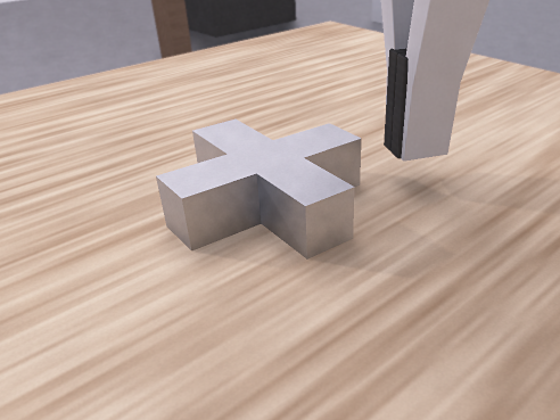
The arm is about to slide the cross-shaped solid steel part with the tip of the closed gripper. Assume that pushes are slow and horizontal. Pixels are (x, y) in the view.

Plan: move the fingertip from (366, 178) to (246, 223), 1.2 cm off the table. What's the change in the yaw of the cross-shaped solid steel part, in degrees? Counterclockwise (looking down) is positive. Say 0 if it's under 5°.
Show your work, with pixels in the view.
In the view, it goes mostly left.
The center of mass is at (267, 180). Projected to the push's height, it's at (266, 175).
The push's line passes below the center of mass.
Pushing left, below the center of mass, turns it clockwise.
Answer: -49
